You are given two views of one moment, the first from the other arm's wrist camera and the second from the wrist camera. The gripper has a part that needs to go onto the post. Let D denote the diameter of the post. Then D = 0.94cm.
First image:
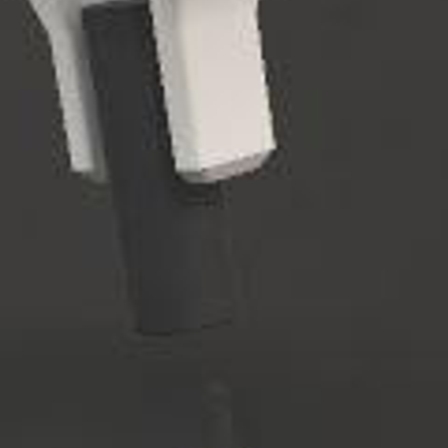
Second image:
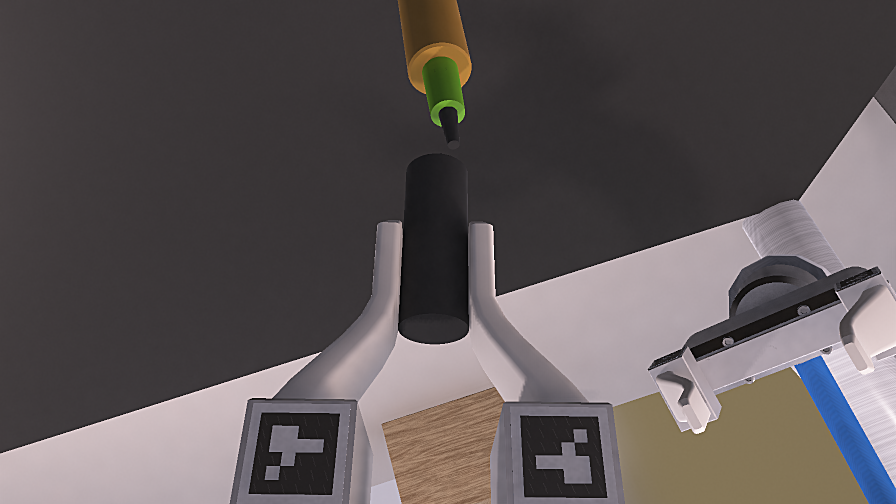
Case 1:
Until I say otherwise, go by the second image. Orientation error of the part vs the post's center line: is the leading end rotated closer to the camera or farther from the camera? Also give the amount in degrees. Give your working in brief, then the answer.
If it were straight, the part would be seen about 46° from end-on
It's seen about 51° from end-on
Its tail end leans 51 - 46 = 5° farther from the camera, so its leading end points closer to the camera
Answer: 5 degrees closer
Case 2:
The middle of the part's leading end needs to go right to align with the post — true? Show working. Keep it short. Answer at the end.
Leading end at [436, 172], post at [453, 144]
Gap along the axis ≈ 7.9 mm
Pushed straight on, it lands at [433, 148]
Its miss has a component of 21.0 px left
Scale that way ≈ 4.31 px/mm
Offset = 21.0 / 4.31 = 4.9 mm
Answer: Yes
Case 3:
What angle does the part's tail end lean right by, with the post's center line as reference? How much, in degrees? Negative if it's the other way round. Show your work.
Leading end at [436, 172]
30 mm back along its center line: [434, 289]
If it were straight, that would be at [454, 281]
The difference has a component of 21.2 px left
At about 5.02 px/mm, that's 21.2 / 5.02 = 4.2 mm
Its tail end leans asin(4.2 / 30) = 8° that way, so its leading end points right
Answer: -8
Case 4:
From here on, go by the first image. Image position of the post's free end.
[217, 388]
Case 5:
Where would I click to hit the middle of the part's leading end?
[187, 320]
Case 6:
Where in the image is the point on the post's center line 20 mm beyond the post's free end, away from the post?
[219, 229]
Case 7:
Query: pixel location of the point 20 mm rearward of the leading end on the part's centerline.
[162, 160]
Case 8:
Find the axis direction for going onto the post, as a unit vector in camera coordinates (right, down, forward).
[-0.03, 0.92, 0.40]
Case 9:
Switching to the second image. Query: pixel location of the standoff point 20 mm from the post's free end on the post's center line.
[465, 209]
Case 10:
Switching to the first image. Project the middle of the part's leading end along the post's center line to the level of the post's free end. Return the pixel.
[187, 382]
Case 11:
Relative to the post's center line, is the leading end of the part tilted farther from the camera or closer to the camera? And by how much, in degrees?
1 degree closer
